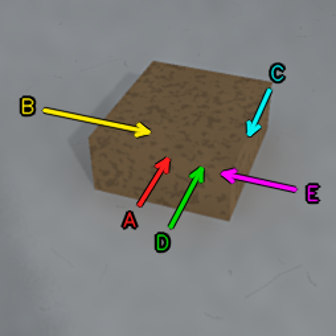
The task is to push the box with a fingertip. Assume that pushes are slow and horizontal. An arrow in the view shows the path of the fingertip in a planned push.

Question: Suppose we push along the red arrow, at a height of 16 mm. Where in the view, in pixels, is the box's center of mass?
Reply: [187, 133]

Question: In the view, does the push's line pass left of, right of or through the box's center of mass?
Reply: Through it

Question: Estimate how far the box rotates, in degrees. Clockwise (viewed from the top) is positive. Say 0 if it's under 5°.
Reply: 0
